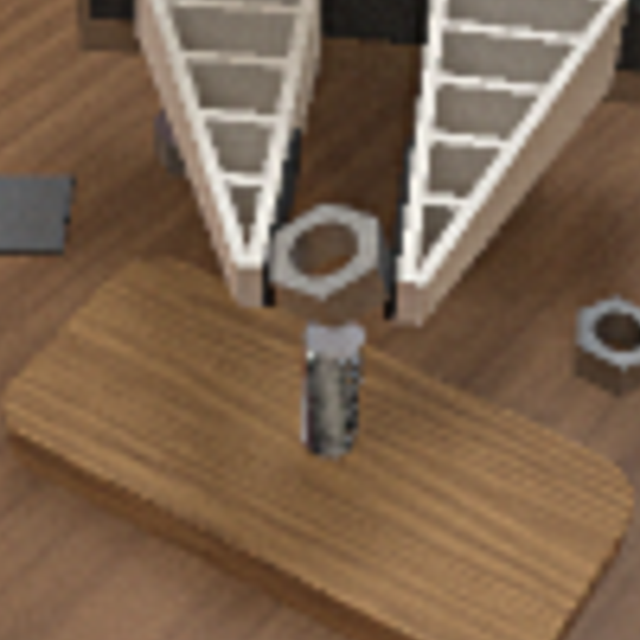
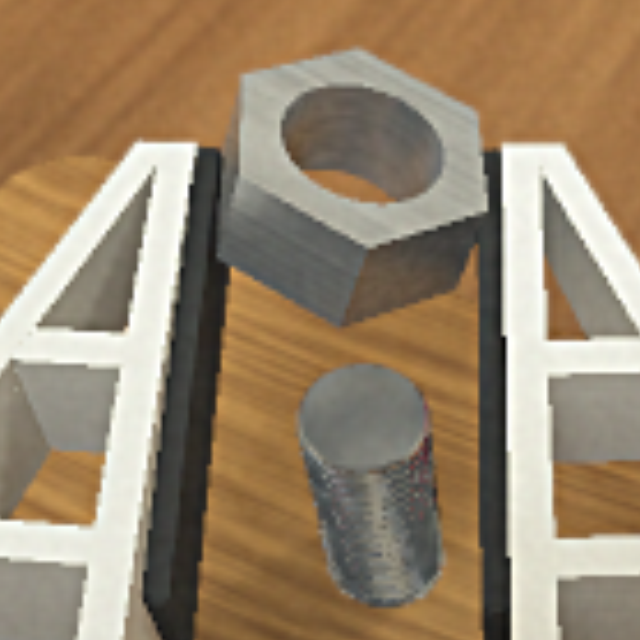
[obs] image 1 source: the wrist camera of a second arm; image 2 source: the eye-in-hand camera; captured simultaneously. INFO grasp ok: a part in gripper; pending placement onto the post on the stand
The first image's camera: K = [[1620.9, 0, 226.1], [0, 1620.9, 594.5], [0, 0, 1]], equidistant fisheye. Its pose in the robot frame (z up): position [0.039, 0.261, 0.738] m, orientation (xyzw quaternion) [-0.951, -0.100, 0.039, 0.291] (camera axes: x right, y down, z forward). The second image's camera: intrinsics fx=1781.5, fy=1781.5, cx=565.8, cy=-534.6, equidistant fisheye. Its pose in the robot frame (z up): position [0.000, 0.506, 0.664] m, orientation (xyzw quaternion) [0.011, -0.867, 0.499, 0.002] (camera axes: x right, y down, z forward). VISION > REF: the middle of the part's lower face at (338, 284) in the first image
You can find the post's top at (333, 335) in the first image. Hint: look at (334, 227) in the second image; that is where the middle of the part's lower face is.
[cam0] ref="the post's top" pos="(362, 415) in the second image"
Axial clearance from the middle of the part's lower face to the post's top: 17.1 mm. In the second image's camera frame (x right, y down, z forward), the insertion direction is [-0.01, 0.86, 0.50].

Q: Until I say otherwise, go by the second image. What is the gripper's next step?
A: Swing the part's rear end 17.3° to the left and 5.2° nearer to the camera, pivoting on its bottom. Shift the part 5.3 mm nearer to the camera. Then guide it straight on.
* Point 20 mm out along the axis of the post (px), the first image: (337, 246)
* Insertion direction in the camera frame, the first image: [0.02, 0.56, 0.83]
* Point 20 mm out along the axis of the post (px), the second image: (340, 267)
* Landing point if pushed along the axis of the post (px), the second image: (353, 355)
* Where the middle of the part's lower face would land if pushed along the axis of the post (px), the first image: (335, 359)

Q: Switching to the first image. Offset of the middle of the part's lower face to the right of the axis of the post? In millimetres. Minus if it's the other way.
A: 0.4
